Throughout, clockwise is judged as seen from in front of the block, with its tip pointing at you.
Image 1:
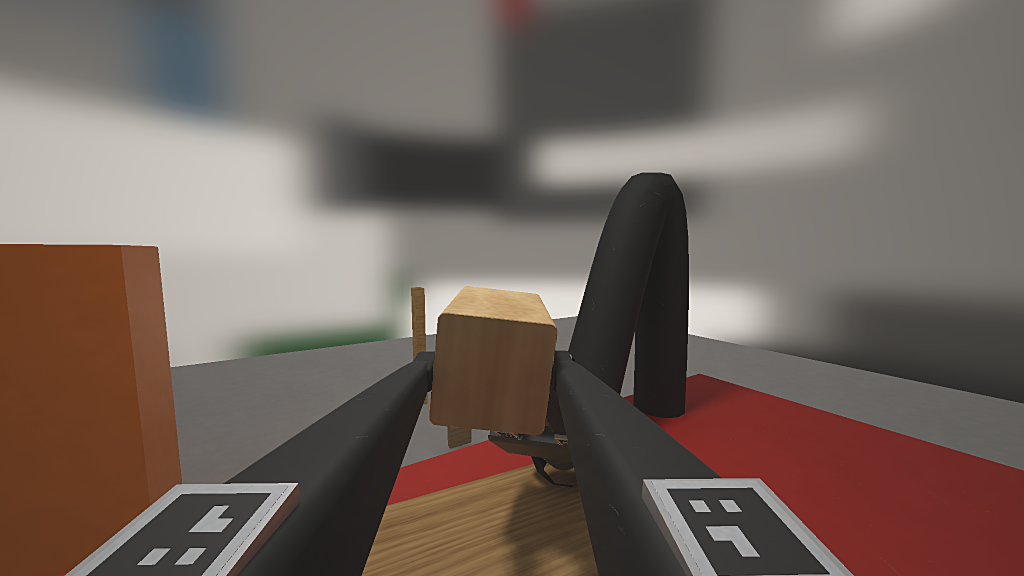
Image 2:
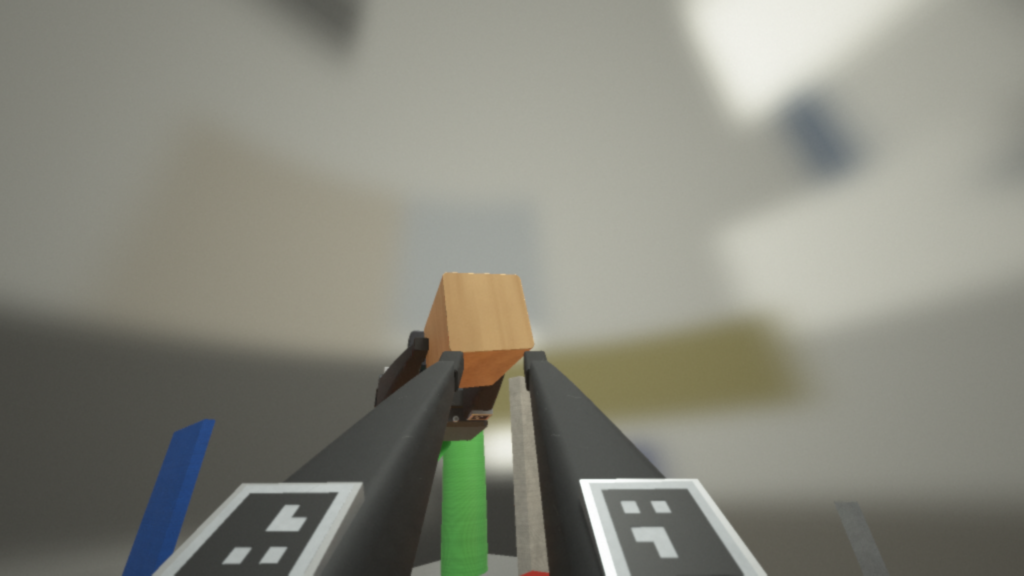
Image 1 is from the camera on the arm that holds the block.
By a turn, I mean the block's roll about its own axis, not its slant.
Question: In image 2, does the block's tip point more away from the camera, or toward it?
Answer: Toward

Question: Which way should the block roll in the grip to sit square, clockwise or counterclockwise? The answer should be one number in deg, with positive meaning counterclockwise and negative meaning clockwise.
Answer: -6.6

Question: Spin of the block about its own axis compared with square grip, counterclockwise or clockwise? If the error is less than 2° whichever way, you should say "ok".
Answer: Counterclockwise
